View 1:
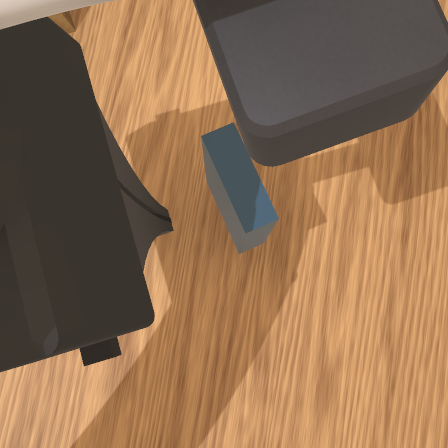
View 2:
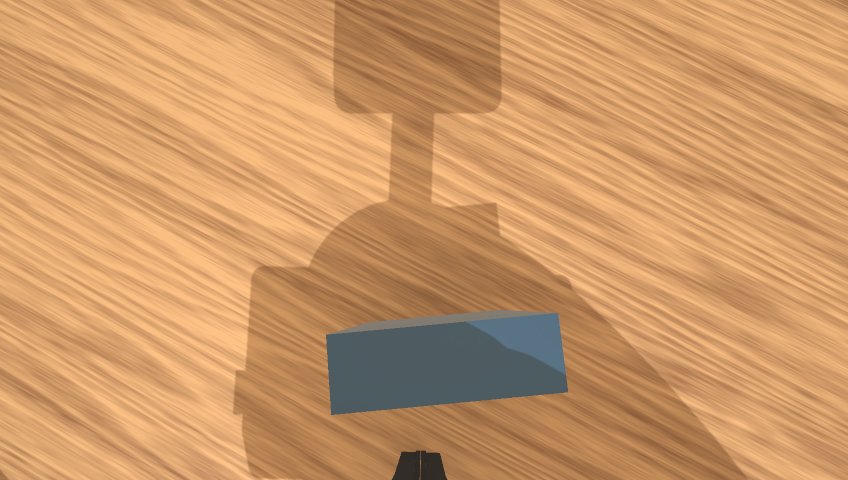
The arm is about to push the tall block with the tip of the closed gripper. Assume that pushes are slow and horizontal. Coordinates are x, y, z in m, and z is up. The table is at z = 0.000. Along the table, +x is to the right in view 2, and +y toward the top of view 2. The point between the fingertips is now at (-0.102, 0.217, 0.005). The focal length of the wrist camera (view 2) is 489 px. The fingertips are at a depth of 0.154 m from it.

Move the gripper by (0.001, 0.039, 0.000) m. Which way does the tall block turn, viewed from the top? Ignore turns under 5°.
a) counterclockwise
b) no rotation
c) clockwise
c

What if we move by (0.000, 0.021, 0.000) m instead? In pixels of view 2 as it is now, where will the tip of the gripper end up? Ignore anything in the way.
(420, 403)

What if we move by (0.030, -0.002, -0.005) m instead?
(514, 471)

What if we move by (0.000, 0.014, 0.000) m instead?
(420, 424)
